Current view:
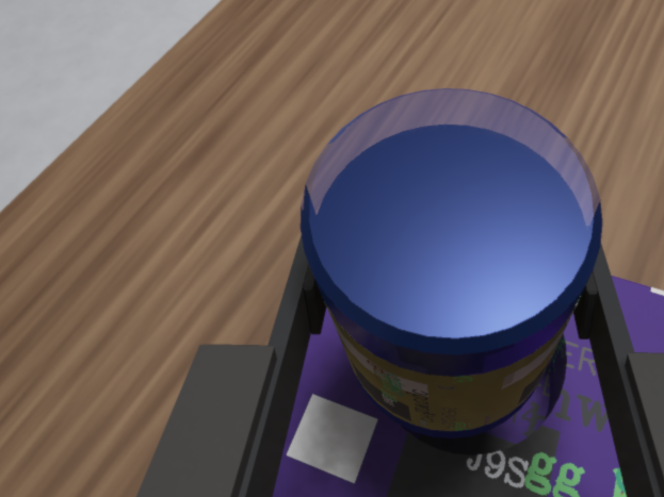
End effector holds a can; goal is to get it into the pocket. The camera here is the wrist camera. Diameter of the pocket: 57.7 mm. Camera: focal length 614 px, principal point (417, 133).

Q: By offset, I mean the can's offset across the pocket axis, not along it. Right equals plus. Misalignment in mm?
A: -5.8 mm
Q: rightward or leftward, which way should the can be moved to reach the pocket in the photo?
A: rightward
